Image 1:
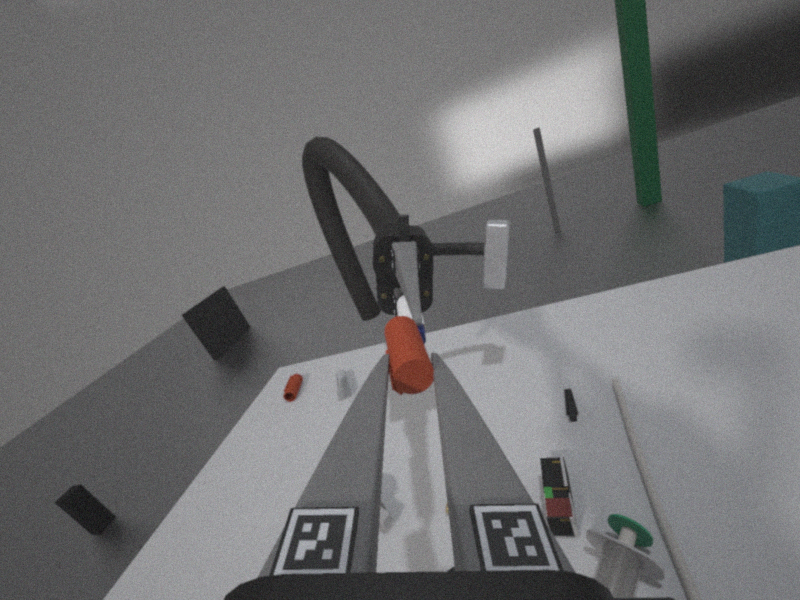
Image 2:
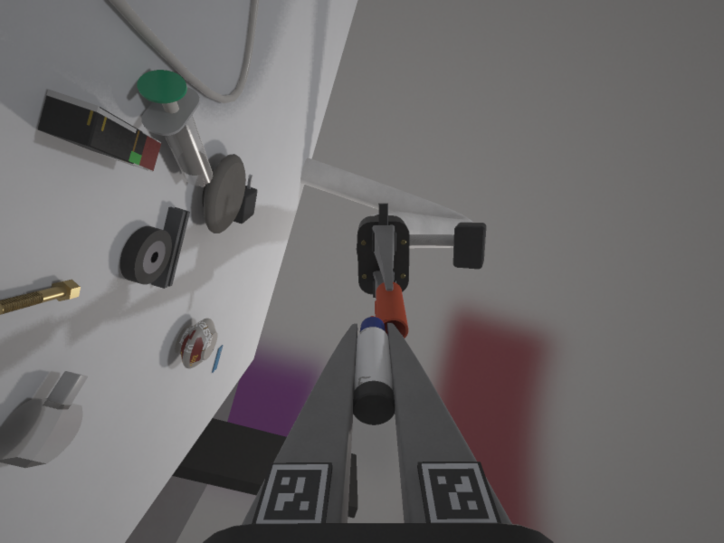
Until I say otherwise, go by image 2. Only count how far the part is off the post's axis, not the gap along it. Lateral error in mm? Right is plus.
11.2 mm

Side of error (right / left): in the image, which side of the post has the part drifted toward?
Right

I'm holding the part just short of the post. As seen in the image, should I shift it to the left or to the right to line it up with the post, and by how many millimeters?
To the left, 11.2 mm

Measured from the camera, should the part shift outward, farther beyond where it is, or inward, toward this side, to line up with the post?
Inward

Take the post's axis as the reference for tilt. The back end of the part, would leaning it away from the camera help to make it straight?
Yes

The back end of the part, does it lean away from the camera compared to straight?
No

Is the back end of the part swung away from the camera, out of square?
No
